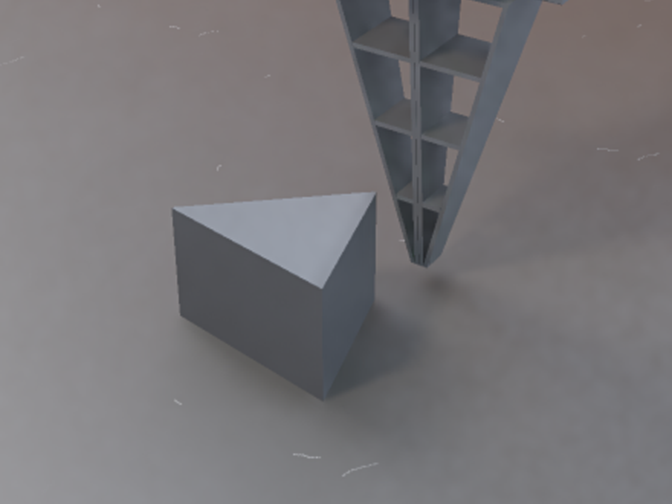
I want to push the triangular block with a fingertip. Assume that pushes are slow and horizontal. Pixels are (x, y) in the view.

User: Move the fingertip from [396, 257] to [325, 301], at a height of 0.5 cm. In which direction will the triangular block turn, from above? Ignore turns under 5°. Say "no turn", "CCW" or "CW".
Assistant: CW
